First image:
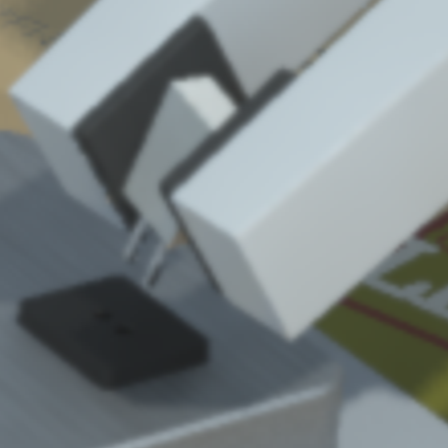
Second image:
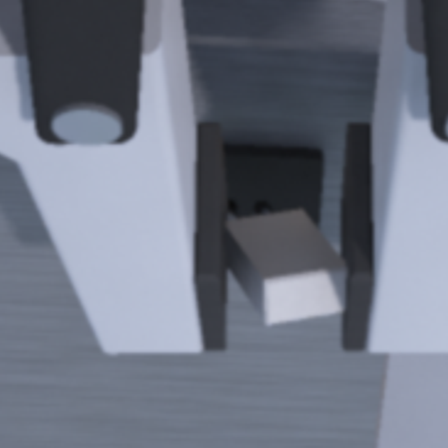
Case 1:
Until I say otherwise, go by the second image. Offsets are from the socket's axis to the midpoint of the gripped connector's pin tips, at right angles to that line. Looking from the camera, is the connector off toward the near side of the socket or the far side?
Near side

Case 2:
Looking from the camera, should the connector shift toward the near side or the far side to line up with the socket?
Far side

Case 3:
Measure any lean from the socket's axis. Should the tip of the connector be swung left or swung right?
It should be swung right.

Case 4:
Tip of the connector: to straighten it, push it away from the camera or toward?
Toward

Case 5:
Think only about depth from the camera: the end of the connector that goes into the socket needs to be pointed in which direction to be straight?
Toward the camera

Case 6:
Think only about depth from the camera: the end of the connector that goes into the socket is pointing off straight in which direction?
Away from the camera
